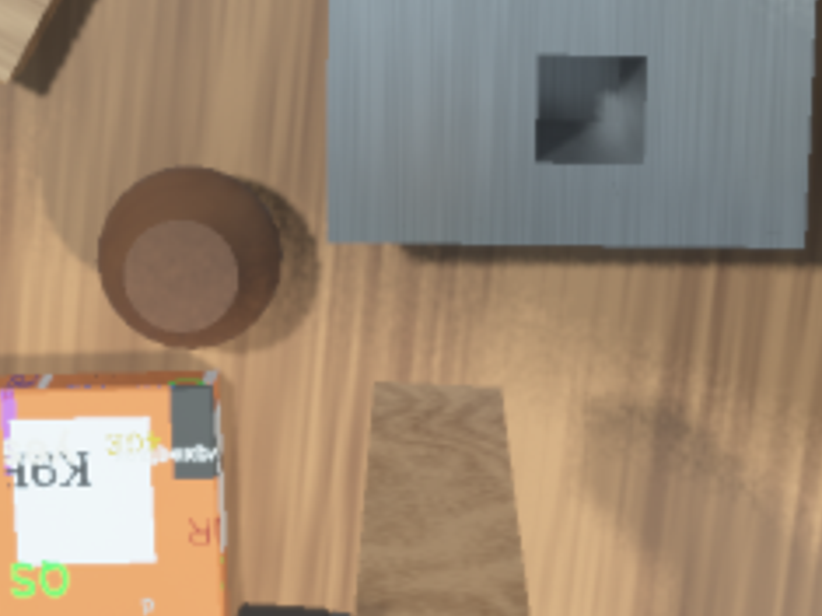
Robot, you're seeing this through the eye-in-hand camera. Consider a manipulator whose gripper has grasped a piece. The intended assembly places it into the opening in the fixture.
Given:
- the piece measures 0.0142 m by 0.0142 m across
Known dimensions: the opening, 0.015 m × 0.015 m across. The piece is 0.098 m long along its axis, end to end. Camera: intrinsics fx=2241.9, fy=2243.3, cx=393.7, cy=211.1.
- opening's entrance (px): [591, 109]
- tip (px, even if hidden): [434, 443]
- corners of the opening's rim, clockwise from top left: [537, 54], [647, 56], [644, 164], [535, 163]
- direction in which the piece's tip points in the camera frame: [0.01, -0.19, 0.98]
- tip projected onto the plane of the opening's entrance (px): [431, 315]
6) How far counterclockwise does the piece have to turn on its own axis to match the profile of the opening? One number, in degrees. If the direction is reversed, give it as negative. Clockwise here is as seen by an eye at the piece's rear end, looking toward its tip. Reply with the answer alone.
2
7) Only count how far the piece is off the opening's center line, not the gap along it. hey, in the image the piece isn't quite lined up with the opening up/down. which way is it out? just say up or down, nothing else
down
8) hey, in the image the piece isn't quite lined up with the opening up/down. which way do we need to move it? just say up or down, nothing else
up
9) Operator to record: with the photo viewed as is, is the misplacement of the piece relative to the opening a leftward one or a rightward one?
Leftward
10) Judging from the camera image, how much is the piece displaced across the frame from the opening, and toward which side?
21.8 mm toward the left
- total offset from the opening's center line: 36.2 mm
